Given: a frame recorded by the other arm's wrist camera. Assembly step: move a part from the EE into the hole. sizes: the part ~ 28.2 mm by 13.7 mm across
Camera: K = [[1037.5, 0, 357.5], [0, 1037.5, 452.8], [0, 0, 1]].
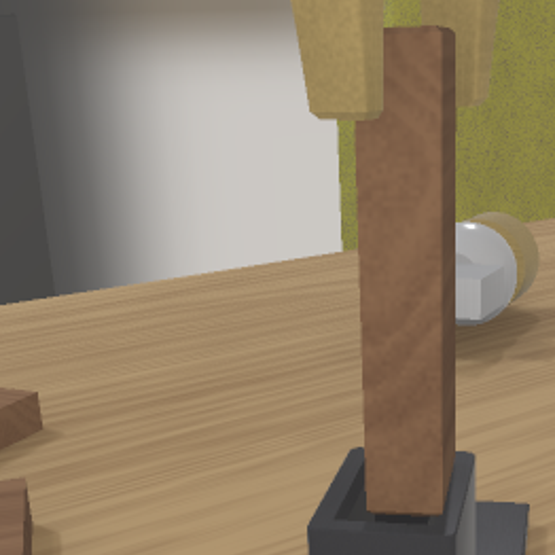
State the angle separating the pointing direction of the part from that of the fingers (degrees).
0
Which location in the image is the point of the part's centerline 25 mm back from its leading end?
(411, 361)
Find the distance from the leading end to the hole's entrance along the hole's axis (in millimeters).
0.1
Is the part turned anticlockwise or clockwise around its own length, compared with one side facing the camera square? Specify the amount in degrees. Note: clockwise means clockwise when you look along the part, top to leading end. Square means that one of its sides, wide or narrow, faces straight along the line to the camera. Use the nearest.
7 degrees clockwise
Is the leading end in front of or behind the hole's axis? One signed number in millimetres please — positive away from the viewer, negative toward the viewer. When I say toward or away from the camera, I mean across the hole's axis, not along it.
-0.4
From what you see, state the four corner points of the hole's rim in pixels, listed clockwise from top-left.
(373, 457), (445, 460), (425, 520), (344, 516)
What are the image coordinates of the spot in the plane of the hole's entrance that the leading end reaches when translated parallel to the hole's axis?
(413, 487)
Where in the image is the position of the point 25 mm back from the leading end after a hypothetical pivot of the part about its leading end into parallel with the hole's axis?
(411, 361)
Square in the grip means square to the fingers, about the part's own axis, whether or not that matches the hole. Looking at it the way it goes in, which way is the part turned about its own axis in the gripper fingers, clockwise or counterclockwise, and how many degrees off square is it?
23° counterclockwise
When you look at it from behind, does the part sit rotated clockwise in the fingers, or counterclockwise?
counterclockwise
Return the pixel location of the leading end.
(413, 486)
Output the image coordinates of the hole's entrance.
(397, 486)
